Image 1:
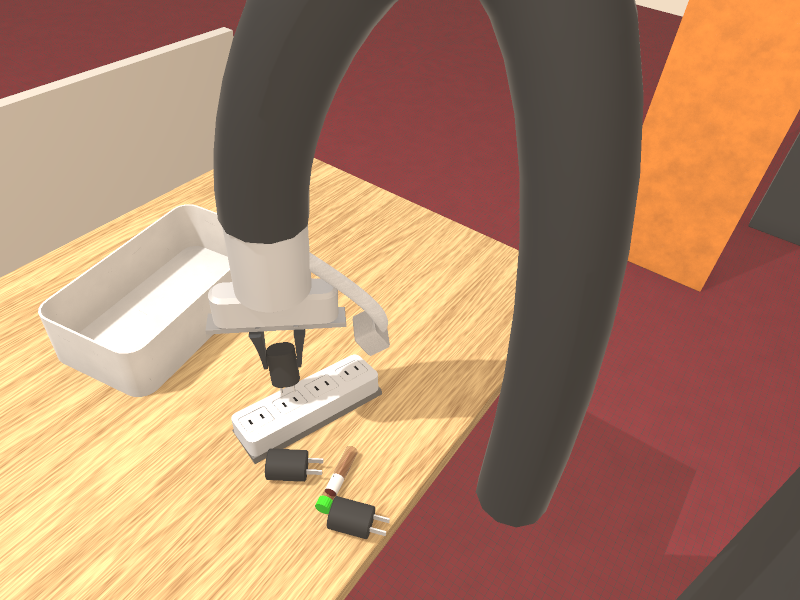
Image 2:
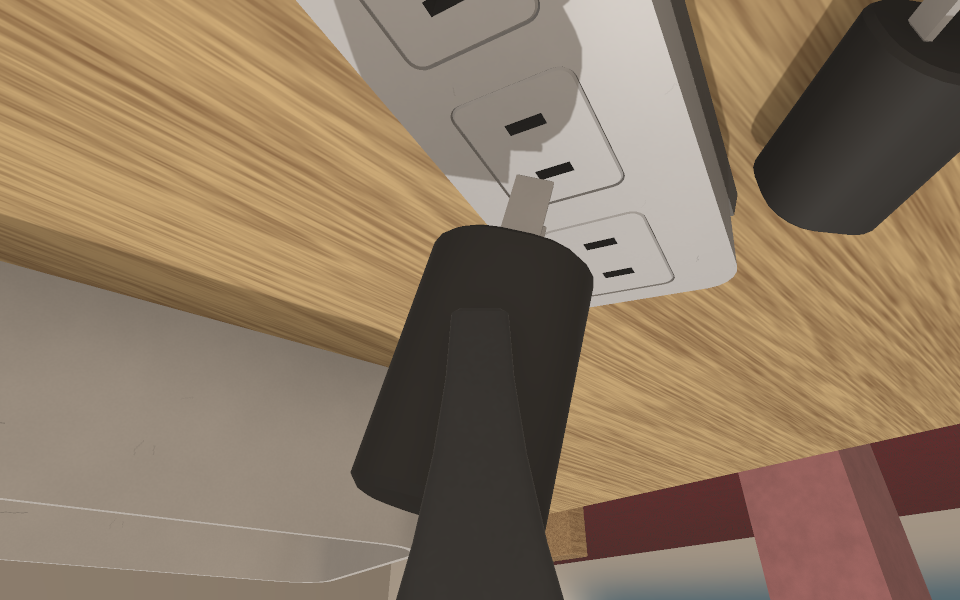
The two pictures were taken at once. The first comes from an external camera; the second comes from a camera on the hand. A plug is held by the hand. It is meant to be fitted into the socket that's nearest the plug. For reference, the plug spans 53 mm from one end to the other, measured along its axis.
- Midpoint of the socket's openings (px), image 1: (289, 401)
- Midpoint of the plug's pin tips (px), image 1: (288, 392)
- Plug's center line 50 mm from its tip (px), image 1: (280, 351)
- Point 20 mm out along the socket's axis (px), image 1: (287, 387)
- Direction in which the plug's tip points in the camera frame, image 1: [0.07, 0.87, 0.48]
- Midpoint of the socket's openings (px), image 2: (540, 148)
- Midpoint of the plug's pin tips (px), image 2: (532, 203)
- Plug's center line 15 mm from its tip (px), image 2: (512, 274)
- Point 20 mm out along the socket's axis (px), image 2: (532, 234)
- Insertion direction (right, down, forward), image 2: [0.13, -0.86, 0.50]
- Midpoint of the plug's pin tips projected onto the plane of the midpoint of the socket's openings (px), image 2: (538, 149)
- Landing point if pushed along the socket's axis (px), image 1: (289, 401)
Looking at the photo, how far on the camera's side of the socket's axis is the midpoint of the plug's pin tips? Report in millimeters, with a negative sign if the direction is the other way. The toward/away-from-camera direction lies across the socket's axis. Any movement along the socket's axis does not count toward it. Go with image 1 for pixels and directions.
-0.5
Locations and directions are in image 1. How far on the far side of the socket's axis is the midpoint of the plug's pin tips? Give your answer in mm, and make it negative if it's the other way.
+0.5
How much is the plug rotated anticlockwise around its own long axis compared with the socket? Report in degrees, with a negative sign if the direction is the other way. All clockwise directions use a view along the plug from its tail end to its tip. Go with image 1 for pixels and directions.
-31
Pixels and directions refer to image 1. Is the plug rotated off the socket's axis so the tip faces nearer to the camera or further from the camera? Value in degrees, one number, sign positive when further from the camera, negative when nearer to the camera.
-8
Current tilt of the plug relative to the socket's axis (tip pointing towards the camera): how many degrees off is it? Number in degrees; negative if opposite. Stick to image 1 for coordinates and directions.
+8
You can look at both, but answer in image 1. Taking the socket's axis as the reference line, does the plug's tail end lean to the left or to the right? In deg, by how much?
Left, 1 degree
